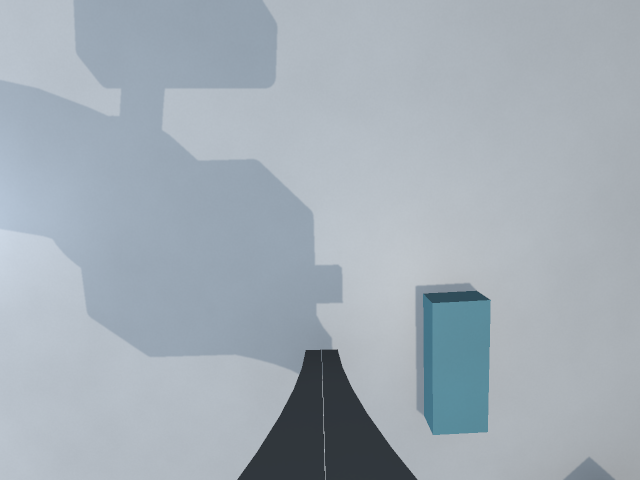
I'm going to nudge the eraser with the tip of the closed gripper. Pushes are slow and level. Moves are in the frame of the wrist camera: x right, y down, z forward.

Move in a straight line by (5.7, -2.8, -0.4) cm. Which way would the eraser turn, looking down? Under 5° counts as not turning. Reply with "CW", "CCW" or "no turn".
CW

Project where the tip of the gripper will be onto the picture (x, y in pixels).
(460, 301)

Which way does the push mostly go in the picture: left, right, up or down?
right

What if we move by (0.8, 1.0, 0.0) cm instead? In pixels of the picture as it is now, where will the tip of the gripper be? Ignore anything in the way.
(341, 390)

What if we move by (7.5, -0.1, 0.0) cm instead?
(500, 365)
